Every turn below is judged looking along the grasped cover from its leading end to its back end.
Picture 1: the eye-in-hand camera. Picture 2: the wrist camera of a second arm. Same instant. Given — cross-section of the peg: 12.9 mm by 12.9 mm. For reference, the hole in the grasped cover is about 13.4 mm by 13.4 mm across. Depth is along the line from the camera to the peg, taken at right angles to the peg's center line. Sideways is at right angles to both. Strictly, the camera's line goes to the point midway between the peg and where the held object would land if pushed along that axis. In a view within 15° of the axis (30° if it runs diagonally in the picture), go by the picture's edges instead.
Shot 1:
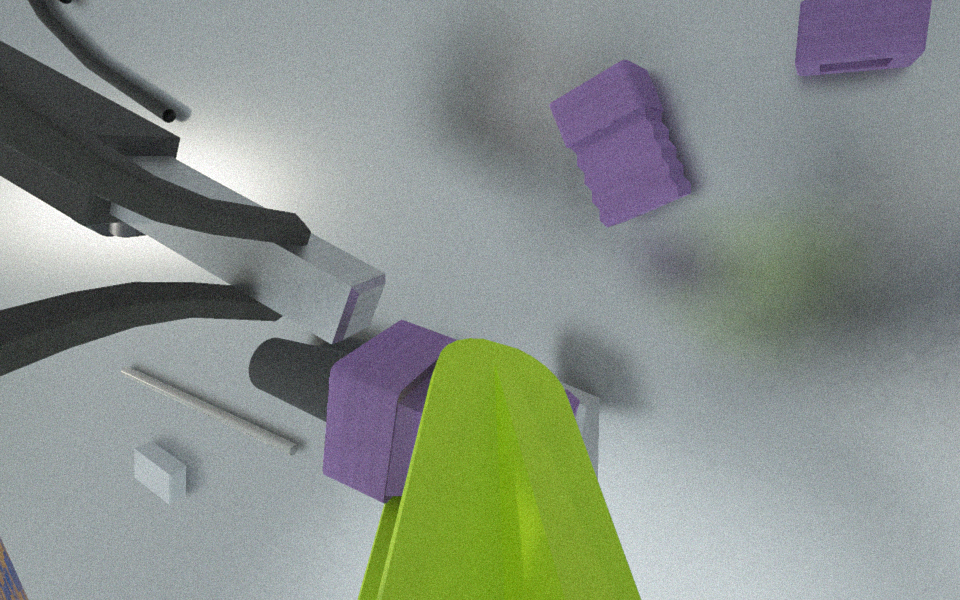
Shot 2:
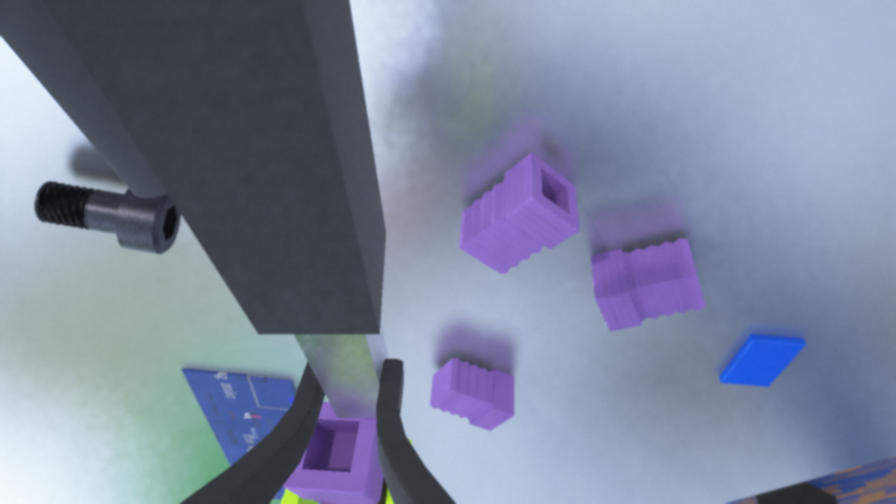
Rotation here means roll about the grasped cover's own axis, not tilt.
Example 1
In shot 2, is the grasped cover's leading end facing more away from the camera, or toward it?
Toward
